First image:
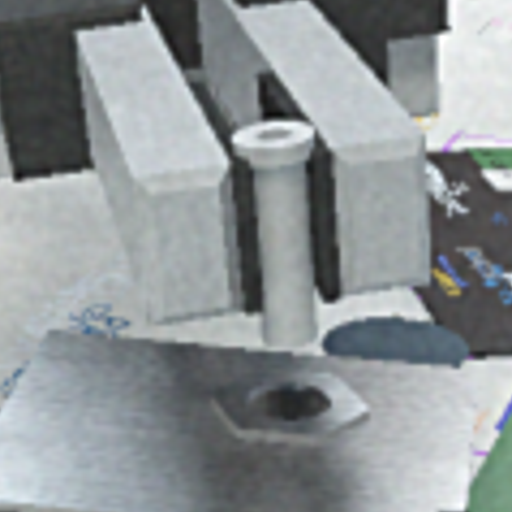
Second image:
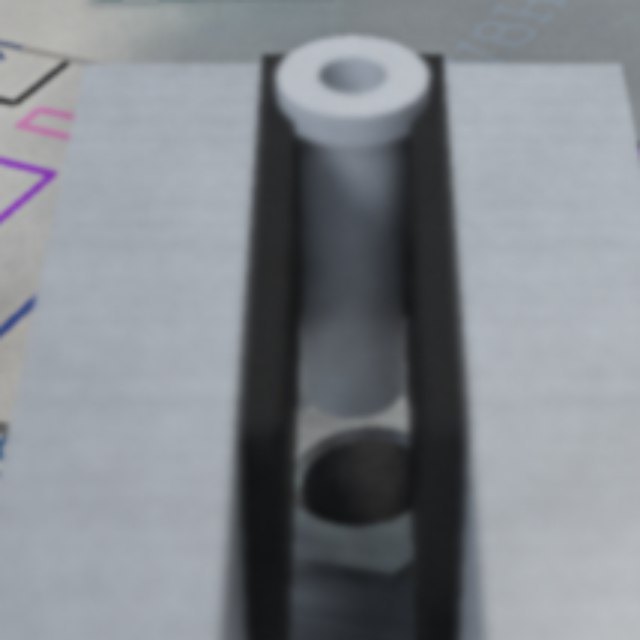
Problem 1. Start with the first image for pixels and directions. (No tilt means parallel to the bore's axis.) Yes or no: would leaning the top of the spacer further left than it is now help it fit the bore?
no
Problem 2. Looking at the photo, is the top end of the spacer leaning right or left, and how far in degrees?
Left, 6.9°
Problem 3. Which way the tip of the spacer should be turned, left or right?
It should be turned to the left.
